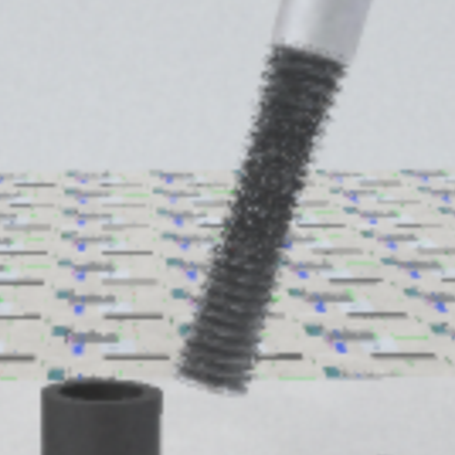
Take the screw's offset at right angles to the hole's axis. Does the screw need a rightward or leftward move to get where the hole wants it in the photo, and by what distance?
Leftward, 7.9 mm

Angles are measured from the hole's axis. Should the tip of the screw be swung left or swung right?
It should be swung right.

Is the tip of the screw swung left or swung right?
It's swung left.

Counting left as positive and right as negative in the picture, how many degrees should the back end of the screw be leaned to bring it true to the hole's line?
15°
